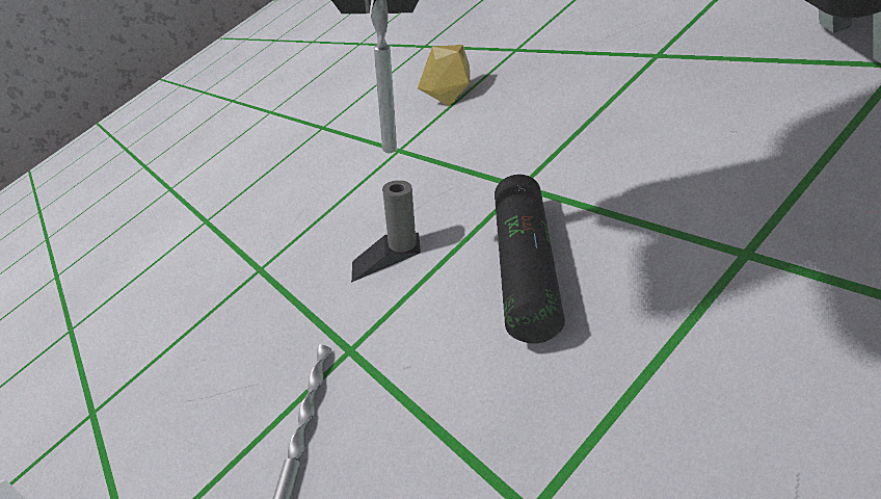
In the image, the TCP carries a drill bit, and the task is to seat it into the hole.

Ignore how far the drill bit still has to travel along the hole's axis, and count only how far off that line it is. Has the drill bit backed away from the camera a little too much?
No

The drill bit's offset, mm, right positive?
-0.9 mm

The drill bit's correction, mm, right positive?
0.9 mm

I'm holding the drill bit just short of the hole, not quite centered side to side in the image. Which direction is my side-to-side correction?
Rightward.
